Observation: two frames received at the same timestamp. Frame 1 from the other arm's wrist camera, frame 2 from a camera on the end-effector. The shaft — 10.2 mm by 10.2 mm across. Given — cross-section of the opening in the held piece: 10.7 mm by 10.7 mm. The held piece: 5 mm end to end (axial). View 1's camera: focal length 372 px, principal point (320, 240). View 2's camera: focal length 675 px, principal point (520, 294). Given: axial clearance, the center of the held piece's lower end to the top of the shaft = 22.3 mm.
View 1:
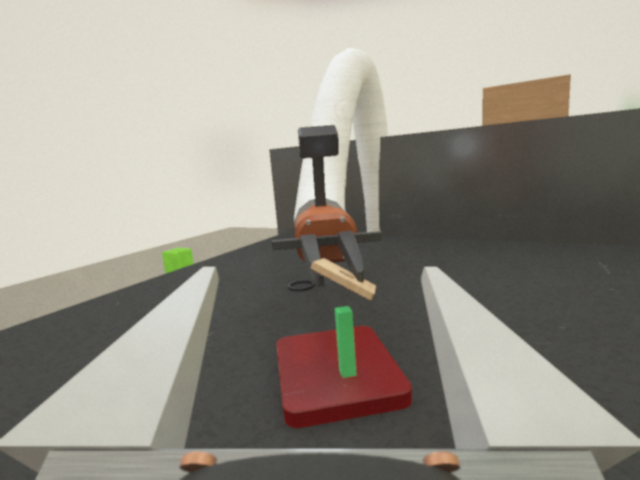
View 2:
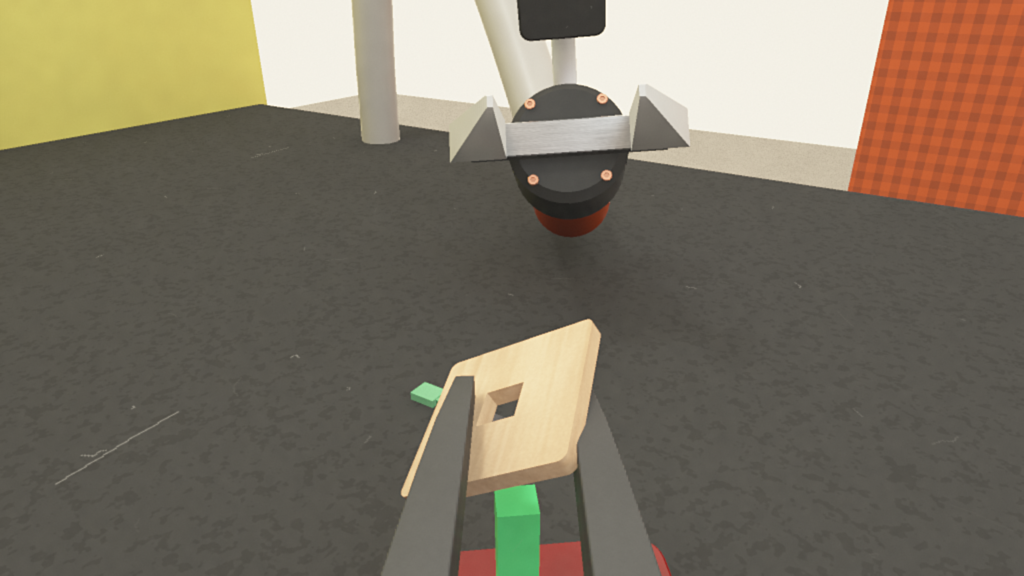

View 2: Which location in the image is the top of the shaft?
(516, 500)
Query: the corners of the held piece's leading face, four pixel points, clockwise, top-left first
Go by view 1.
(309, 268), (321, 263), (372, 291), (370, 300)
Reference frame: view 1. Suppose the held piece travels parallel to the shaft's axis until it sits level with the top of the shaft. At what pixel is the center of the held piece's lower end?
(345, 311)
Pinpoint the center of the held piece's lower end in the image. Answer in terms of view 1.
(343, 280)
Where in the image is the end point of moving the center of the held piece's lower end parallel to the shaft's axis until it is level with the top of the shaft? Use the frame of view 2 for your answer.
(511, 491)
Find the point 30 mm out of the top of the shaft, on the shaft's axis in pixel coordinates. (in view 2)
(516, 397)
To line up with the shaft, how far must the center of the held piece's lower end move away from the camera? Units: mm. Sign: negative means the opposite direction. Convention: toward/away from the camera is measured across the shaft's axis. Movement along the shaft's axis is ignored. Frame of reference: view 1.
3.0
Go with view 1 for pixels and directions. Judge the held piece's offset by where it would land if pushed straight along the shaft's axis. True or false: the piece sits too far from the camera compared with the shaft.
False
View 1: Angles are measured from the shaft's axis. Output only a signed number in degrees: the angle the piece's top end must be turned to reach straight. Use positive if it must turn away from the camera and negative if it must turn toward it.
-8
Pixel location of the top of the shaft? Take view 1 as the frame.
(343, 309)
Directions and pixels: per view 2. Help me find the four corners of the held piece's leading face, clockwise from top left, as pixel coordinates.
(462, 376), (602, 330), (577, 474), (410, 510)
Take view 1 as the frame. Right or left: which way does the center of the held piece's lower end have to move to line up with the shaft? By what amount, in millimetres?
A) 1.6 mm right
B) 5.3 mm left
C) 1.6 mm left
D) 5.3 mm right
C
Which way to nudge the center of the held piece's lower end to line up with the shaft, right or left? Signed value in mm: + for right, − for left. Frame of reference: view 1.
-1.6
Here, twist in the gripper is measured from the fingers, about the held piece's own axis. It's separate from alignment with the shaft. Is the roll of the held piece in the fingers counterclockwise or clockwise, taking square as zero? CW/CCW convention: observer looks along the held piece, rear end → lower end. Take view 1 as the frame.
Clockwise
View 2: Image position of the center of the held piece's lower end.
(510, 416)
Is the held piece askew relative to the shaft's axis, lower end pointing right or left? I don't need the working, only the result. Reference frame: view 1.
Left
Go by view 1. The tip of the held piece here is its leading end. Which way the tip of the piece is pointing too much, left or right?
It points too much to the left.
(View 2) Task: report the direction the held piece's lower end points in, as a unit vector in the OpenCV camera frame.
[0.52, 0.73, 0.44]
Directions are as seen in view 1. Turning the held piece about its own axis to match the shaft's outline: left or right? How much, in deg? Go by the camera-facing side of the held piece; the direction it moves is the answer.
22° right
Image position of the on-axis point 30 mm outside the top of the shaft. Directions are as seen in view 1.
(340, 268)
